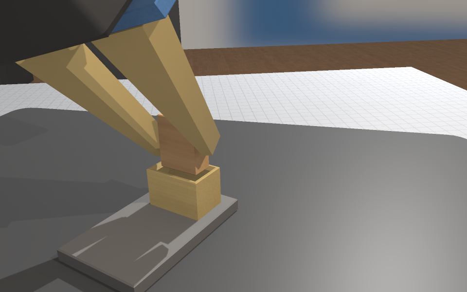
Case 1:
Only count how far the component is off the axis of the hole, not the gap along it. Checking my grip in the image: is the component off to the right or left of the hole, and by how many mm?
Right, 1.1 mm
